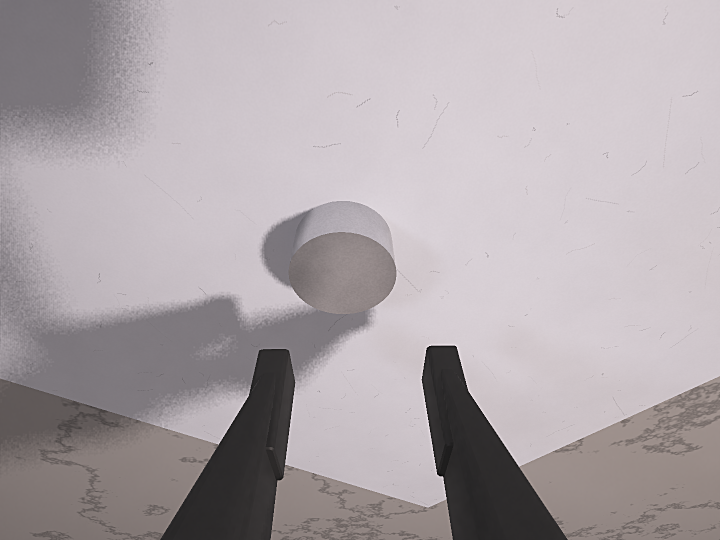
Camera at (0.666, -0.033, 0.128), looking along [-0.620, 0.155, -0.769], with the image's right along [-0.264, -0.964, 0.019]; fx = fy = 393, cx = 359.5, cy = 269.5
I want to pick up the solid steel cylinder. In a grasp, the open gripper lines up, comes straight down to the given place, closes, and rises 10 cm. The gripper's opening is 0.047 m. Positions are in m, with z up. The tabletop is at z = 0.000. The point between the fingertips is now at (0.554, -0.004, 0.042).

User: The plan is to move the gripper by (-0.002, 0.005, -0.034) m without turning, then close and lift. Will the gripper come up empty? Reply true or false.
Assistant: true

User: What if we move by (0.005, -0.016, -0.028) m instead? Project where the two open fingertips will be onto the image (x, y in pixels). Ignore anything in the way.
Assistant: (334, 294) and (452, 291)

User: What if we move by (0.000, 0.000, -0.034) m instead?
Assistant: (301, 300) and (412, 298)

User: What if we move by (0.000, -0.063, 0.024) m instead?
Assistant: (489, 397) and (652, 394)

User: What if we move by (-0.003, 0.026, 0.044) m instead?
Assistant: (195, 514) and (359, 510)

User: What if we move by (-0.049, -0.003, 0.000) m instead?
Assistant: (340, 432) and (448, 429)

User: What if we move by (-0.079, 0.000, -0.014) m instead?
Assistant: (353, 435) and (445, 433)
